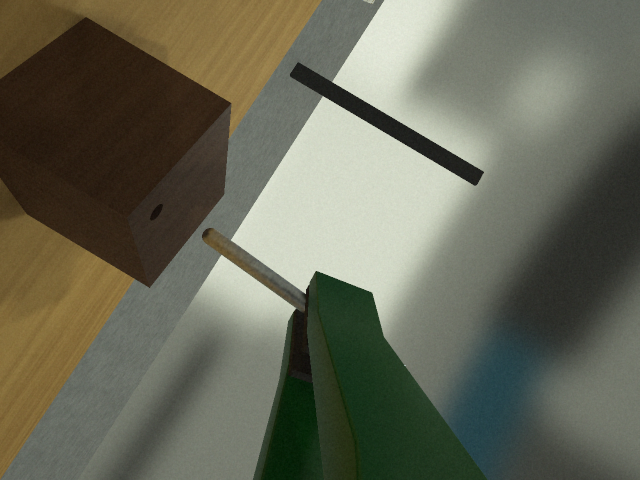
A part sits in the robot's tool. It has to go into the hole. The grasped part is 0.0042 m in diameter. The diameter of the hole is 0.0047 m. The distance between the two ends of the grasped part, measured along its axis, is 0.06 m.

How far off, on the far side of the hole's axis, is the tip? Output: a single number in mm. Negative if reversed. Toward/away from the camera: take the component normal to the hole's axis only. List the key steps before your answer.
Tip at [204, 231], hole at [156, 212]
Gap along the axis ≈ 11.3 mm
Pushed straight in, it lands at [164, 208]
Its miss has a component of 4.6 px farther from the camera
Scale that way ≈ 1.44 px/mm
Offset = 4.6 / 1.44 = 3.2 mm
=> 3.2
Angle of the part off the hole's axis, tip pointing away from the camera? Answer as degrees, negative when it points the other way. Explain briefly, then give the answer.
If it were straight, the part would be seen about 76° from end-on
It's seen about 79° from end-on
Its back end leans 79 - 76 = 3° farther from the camera, so its tip points closer to the camera
=> -3
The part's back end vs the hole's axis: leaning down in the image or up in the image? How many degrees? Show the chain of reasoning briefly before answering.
Tip at [204, 231]
30 mm back along its center line: [302, 302]
If it were straight, that would be at [308, 293]
The difference has a component of 10.2 px down in the image
At about 4.09 px/mm, that's 10.2 / 4.09 = 2.5 mm
Its back end leans asin(2.5 / 30) = 5° that way, so its tip points up in the image
=> 5° down
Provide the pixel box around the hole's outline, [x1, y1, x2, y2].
[150, 203, 162, 220]
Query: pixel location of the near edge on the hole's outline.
[153, 210]
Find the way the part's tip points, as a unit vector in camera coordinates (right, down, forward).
[-0.81, -0.59, -0.03]
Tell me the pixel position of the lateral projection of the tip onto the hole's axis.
[196, 236]
